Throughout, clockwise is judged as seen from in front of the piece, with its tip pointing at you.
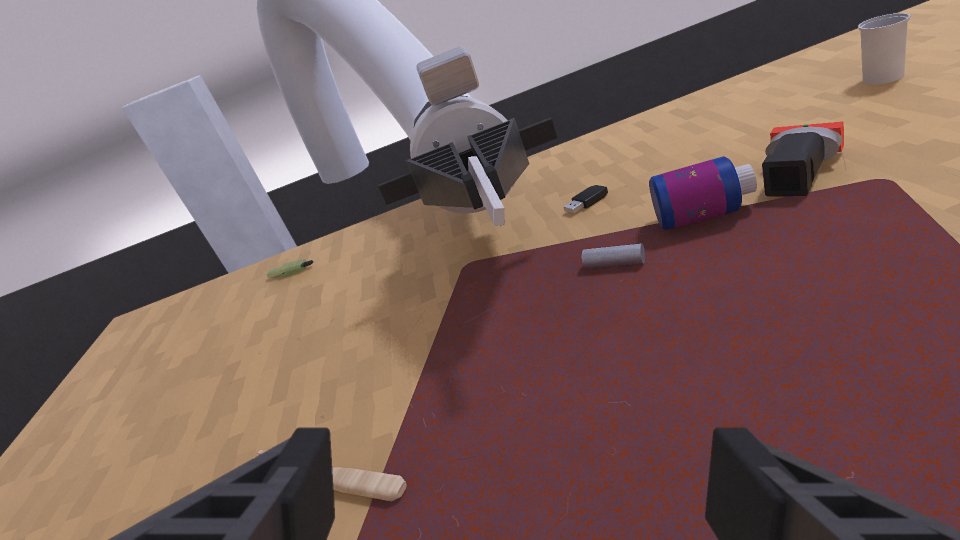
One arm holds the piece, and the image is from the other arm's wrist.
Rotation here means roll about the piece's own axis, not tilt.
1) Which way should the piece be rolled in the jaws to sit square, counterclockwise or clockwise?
counterclockwise
